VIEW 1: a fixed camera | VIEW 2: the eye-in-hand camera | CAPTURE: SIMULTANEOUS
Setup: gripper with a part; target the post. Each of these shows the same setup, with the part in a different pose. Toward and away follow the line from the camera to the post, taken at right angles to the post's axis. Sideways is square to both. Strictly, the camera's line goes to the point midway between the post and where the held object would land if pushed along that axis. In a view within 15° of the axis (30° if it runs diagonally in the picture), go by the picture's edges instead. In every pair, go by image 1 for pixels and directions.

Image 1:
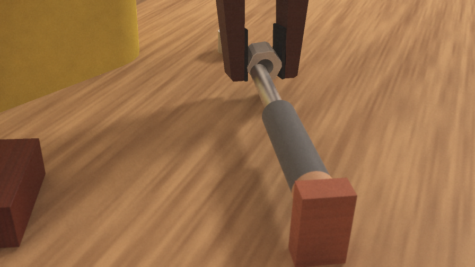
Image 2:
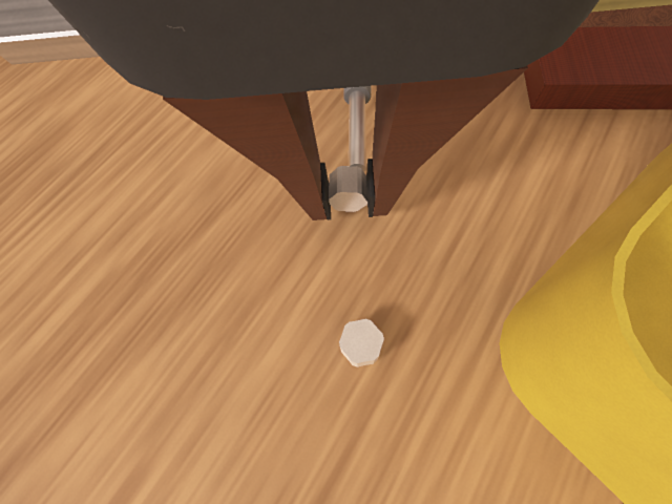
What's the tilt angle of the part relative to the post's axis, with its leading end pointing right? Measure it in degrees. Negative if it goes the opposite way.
0

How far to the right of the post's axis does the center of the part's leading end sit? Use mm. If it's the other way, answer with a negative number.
+3.9

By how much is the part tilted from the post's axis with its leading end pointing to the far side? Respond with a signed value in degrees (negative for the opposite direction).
0

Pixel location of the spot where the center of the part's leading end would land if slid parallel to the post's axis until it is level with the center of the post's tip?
x=266, y=70

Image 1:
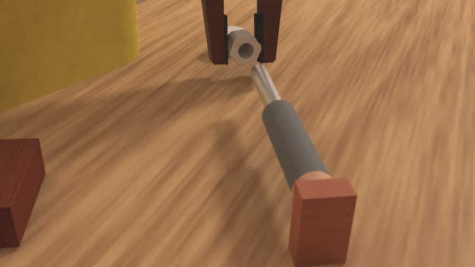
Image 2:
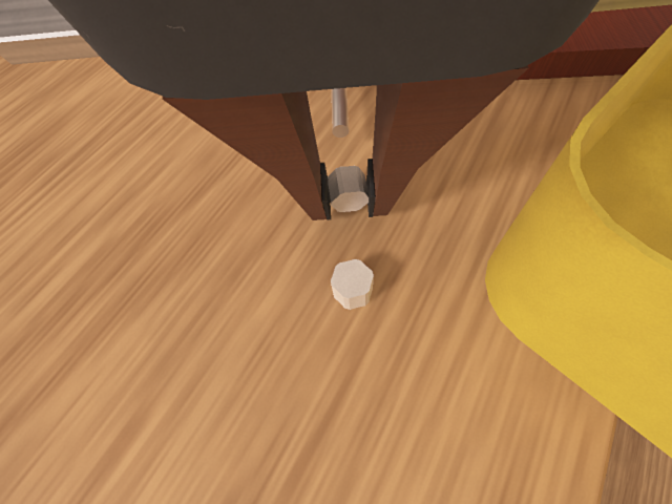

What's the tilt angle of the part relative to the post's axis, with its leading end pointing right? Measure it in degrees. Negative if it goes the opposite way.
+8

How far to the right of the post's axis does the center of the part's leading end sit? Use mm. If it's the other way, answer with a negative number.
-1.3

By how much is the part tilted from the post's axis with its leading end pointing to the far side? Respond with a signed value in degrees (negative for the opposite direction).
-2

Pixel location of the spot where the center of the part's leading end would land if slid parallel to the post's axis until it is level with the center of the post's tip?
x=255, y=72

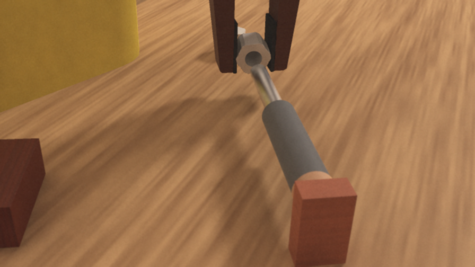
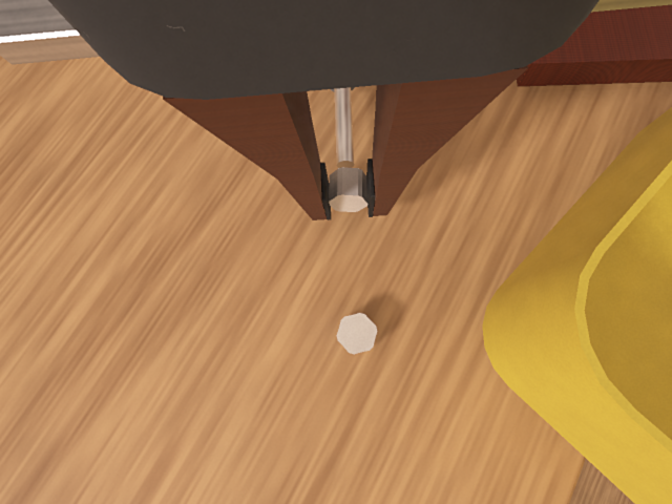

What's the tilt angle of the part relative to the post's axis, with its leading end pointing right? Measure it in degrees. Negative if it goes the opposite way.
-4

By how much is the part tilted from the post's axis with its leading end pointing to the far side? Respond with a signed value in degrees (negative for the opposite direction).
+3

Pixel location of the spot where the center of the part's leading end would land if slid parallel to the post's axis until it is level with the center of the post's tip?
x=256, y=65

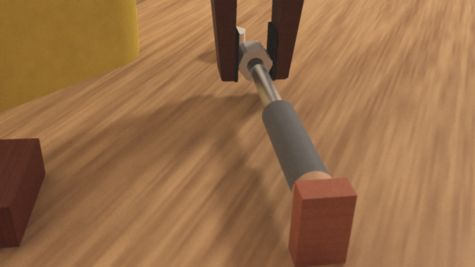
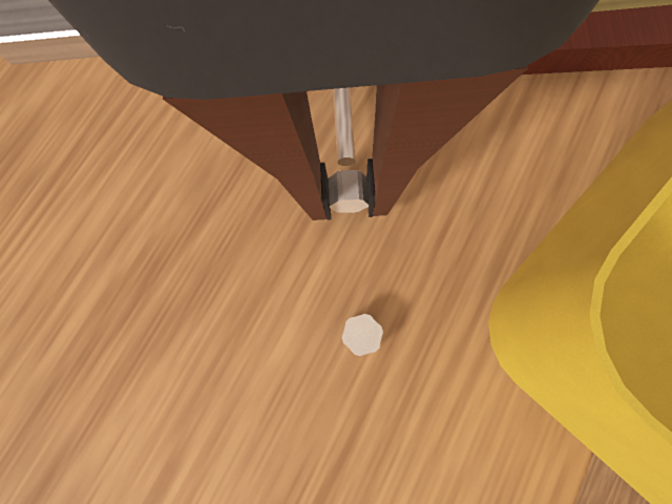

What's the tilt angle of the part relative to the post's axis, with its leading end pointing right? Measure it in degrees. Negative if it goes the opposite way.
0

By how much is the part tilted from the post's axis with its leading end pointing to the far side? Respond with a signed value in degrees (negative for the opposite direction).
0

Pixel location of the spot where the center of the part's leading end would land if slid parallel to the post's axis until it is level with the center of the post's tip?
x=258, y=72
